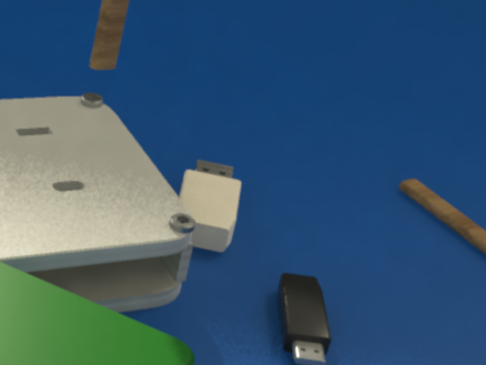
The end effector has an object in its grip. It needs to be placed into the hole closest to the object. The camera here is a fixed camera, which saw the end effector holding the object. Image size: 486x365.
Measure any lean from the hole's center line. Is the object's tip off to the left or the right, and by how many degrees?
The left, 3°

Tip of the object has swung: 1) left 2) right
1

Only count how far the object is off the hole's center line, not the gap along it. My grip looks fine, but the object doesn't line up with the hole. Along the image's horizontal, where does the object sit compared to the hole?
To the right of it.

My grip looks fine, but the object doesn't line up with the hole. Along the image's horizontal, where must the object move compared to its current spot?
To the left of it.

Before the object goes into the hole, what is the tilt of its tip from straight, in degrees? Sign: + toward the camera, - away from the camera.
+9°

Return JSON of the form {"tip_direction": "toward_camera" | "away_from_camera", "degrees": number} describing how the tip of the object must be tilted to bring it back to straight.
{"tip_direction": "away_from_camera", "degrees": 9}
